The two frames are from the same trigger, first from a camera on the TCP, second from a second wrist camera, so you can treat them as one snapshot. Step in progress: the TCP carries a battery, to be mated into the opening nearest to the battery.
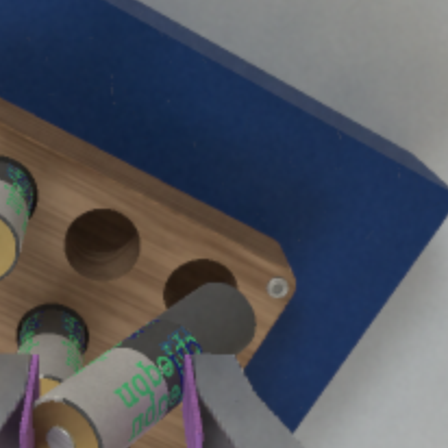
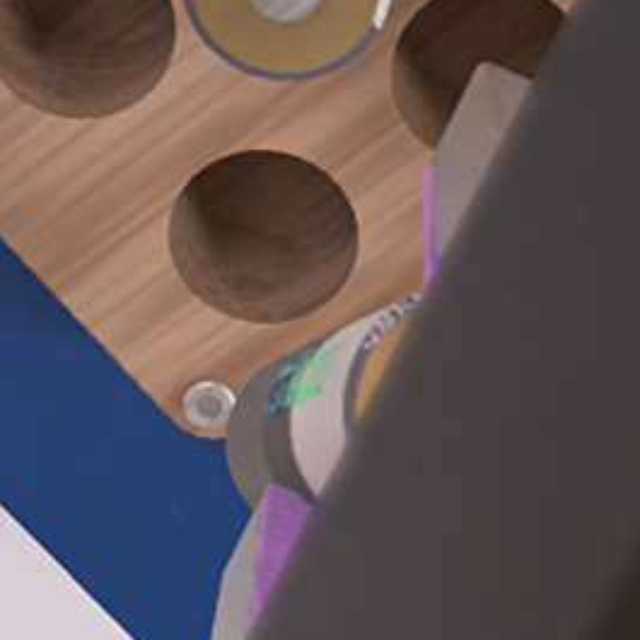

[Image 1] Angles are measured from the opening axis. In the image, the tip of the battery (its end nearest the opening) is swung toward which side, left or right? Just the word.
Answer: right
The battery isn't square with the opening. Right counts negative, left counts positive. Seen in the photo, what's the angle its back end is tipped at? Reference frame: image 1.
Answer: 33°
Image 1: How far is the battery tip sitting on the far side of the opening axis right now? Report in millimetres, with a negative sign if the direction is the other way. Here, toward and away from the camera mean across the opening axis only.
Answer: -8.0
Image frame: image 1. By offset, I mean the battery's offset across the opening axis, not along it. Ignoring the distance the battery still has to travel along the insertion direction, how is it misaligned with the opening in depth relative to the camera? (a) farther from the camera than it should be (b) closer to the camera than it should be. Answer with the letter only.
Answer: b
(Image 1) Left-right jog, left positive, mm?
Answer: 3.9 mm
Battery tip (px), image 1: (222, 317)
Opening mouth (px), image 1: (200, 294)
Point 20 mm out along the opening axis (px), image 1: (207, 323)
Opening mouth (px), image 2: (263, 238)
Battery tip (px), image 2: (318, 442)
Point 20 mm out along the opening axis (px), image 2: (252, 319)
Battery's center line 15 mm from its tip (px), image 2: (345, 436)
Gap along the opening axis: 36.2 mm
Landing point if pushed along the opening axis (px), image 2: (330, 281)
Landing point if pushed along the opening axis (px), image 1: (208, 264)
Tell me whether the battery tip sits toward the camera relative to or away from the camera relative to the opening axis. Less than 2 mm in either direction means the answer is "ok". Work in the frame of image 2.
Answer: Away
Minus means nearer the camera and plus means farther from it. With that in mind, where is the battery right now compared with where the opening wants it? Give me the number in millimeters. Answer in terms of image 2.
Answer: +4.4 mm
